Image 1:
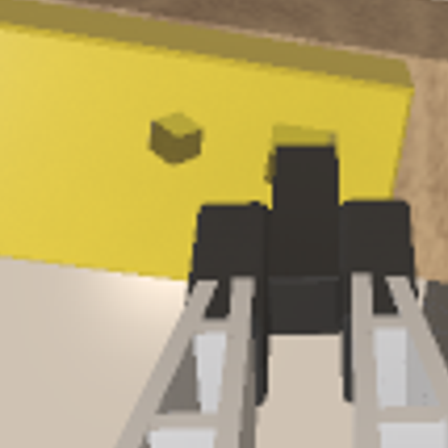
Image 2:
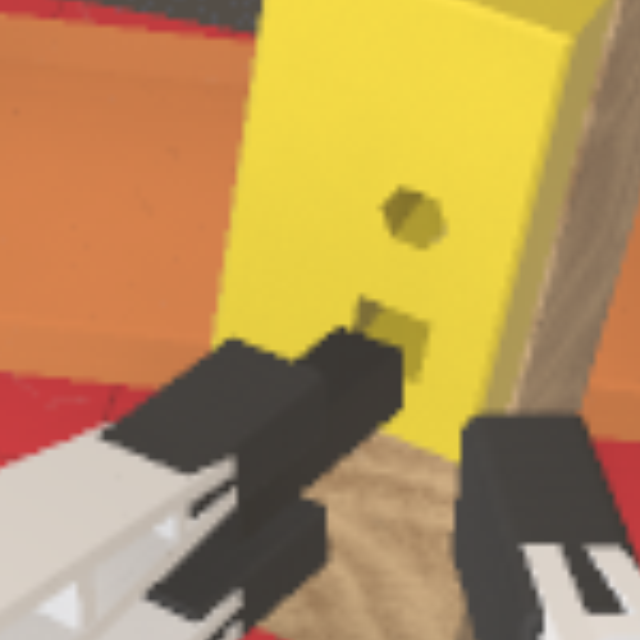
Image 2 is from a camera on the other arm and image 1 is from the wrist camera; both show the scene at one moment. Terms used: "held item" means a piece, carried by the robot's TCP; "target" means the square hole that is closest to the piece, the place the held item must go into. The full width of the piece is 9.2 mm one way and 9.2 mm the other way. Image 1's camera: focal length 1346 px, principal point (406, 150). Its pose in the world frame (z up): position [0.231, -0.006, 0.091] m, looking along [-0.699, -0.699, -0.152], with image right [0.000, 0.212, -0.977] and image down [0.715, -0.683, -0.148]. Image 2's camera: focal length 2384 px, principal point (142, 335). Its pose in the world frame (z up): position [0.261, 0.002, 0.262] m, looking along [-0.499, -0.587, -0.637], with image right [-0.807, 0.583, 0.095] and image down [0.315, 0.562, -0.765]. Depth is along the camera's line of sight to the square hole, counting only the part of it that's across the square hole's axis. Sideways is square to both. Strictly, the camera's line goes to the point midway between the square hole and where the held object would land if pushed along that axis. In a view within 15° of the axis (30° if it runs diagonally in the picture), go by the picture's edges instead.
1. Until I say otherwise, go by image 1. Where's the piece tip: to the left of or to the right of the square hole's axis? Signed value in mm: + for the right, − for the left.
1

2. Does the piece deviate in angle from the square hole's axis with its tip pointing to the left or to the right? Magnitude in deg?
Right, 3°

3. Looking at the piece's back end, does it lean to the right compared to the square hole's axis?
No

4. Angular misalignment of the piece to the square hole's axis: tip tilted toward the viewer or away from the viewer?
Toward

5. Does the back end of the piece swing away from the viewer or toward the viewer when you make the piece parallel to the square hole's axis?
Toward

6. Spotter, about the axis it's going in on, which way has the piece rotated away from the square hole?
Counterclockwise

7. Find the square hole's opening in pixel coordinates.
(300, 157)

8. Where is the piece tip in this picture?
(307, 169)

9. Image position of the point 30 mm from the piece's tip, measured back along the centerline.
(305, 291)

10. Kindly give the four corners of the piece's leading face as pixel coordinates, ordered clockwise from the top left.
(277, 145), (335, 144), (336, 192), (280, 193)

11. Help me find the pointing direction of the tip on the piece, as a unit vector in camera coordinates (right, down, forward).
[-0.05, -0.52, 0.86]

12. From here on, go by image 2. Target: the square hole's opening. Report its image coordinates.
(388, 340)

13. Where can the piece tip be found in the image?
(372, 366)

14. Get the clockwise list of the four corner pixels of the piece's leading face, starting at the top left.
(344, 327), (400, 348), (400, 405), (344, 384)

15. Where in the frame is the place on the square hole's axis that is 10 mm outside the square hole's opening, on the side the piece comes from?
(355, 383)

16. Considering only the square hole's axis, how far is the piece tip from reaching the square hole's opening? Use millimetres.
5 mm

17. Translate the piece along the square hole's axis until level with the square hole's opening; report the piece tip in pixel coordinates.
(387, 345)

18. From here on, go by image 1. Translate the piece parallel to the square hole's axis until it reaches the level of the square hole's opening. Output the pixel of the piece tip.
(306, 157)

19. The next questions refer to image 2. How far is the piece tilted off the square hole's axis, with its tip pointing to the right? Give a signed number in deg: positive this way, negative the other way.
10
